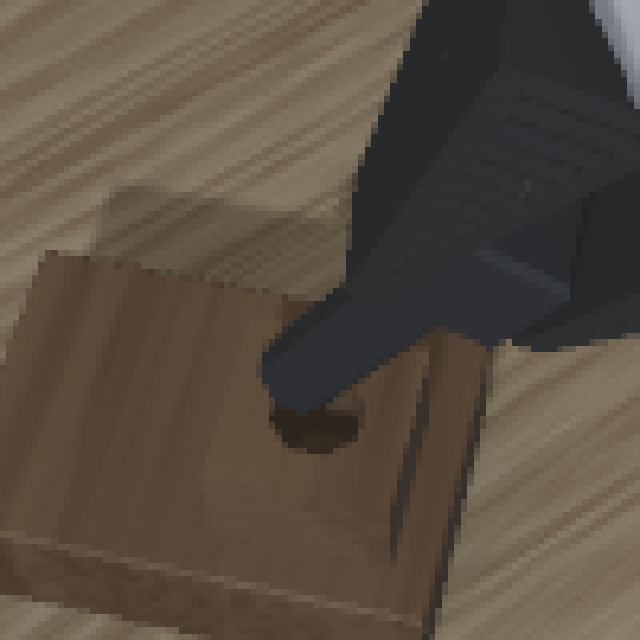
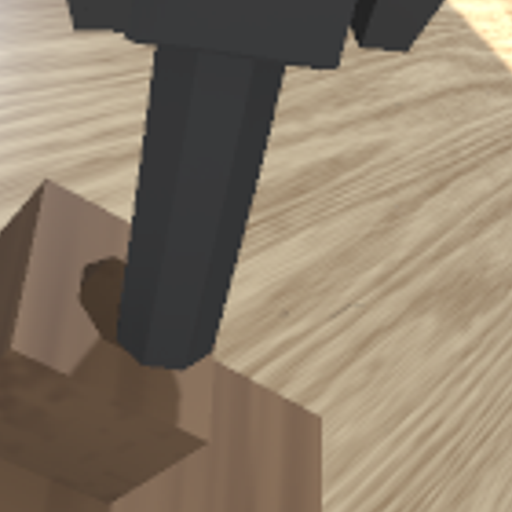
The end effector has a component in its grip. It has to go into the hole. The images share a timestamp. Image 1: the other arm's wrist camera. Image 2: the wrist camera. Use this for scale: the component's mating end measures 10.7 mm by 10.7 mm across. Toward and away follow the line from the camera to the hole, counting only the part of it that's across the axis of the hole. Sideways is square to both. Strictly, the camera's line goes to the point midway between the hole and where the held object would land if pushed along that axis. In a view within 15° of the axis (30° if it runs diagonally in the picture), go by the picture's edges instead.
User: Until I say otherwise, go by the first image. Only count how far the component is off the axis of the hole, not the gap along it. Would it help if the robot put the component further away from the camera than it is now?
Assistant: No
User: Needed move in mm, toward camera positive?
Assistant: 4.6 mm
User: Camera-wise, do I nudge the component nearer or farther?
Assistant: nearer
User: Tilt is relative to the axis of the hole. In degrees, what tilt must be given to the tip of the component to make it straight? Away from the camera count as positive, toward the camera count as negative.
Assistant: -12°
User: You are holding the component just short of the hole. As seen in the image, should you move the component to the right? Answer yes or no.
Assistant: Yes
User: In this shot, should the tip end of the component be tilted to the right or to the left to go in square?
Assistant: It should be tilted to the right.
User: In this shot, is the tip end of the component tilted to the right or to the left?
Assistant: It's tilted to the left.
